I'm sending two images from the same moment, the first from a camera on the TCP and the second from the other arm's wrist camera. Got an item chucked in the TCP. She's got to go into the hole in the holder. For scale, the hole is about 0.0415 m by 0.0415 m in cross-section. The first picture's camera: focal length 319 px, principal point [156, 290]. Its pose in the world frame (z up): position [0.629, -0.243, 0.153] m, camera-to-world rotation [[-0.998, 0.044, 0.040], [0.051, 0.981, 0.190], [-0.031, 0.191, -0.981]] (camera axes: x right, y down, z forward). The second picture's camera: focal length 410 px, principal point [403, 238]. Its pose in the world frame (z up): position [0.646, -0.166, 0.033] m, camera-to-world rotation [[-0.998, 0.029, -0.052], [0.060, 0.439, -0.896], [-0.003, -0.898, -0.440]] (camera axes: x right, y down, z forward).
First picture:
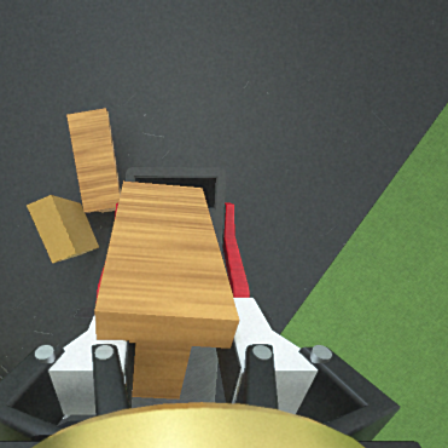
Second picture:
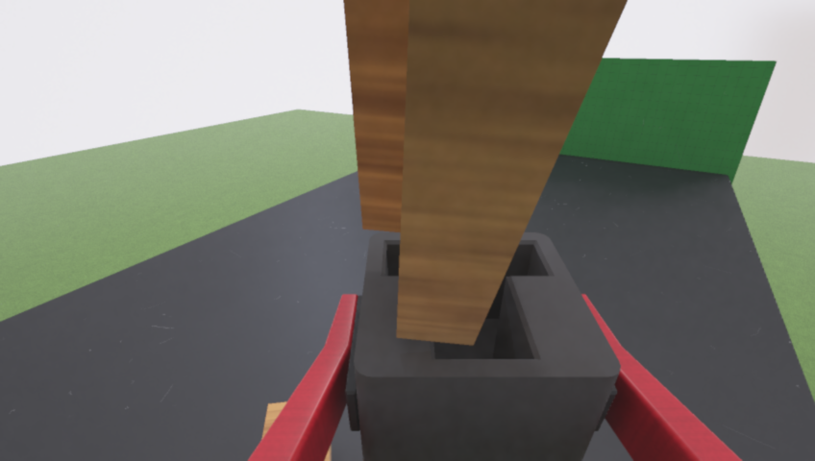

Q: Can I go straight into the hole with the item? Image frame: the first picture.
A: No. Swing the item's back end 22° toward the top of the picture, pivoting on its tip. Roll it 5° anticlockwise, as seen from its back end. Move the item 8.0 mm to the right. Then push it straight in.
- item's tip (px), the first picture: [159, 220]
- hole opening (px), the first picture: [174, 219]
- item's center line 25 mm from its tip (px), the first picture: [159, 246]
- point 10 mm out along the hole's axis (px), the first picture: [175, 220]
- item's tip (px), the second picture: [438, 263]
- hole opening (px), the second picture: [470, 288]
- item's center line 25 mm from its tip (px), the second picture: [452, 189]
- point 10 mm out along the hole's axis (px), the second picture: [474, 254]
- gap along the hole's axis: 7.5 mm
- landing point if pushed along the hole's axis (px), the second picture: [437, 289]
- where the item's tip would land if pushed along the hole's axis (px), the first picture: [159, 219]
